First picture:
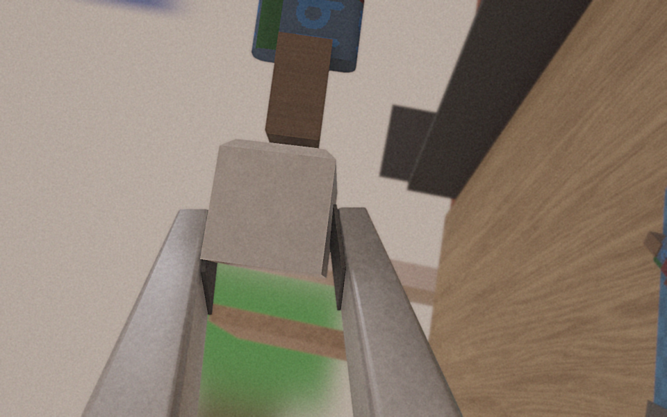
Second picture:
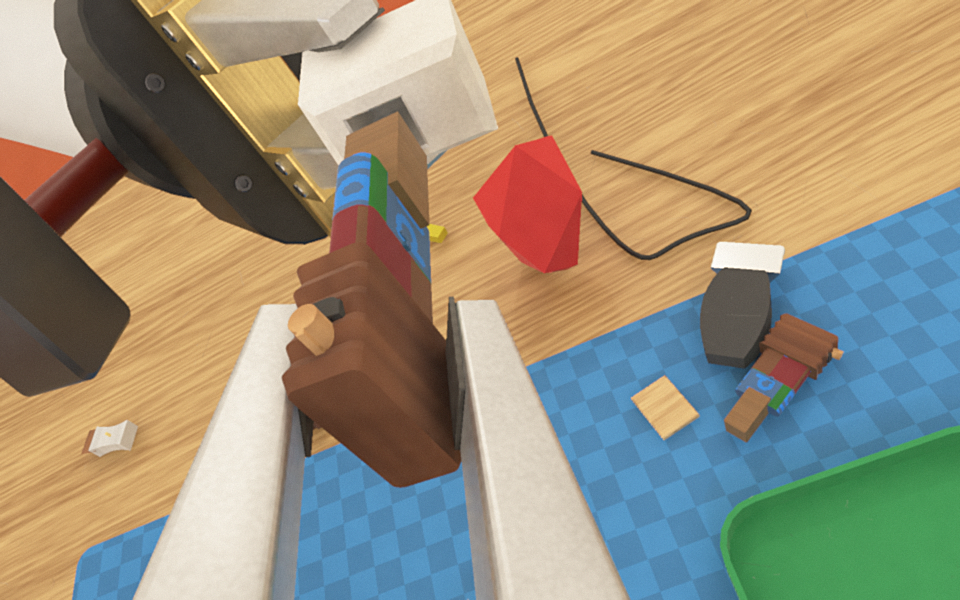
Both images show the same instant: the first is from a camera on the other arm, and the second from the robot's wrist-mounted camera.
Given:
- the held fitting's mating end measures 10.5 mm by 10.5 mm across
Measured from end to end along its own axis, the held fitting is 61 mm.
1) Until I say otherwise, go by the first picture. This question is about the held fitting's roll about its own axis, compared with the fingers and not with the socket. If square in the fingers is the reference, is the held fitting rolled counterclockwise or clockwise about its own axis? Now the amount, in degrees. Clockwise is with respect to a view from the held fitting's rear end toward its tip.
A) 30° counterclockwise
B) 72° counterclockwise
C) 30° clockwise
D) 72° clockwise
A

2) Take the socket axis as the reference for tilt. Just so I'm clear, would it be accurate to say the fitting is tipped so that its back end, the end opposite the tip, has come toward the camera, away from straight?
Yes

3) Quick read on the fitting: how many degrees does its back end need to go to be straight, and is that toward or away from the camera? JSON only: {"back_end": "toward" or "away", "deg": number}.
{"back_end": "away", "deg": 3}

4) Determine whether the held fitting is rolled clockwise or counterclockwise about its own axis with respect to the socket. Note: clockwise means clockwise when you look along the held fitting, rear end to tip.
Counterclockwise

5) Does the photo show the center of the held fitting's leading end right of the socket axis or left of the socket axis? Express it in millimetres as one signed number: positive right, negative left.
0.1

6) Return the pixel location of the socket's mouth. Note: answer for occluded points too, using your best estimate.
[290, 158]

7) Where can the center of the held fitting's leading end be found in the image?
[292, 142]

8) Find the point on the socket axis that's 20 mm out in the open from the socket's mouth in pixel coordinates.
[304, 64]

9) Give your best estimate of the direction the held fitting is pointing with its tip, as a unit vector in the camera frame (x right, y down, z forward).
[-0.12, 0.99, -0.10]

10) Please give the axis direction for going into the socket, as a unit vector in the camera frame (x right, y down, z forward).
[-0.13, 0.98, -0.16]

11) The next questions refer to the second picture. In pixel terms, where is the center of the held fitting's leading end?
[387, 144]

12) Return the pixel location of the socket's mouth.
[387, 133]

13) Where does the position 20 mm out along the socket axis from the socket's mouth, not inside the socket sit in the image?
[392, 200]

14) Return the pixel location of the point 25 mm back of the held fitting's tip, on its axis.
[384, 236]

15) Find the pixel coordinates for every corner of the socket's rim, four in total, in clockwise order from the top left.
[346, 121], [400, 98], [426, 145], [374, 167]

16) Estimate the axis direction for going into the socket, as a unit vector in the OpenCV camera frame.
[-0.13, -0.71, 0.70]

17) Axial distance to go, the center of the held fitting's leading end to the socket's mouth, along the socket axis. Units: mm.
3.3 mm

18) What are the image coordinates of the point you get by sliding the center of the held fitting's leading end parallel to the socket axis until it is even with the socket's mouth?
[386, 134]

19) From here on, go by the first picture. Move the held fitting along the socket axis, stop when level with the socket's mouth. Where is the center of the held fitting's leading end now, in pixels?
[290, 158]
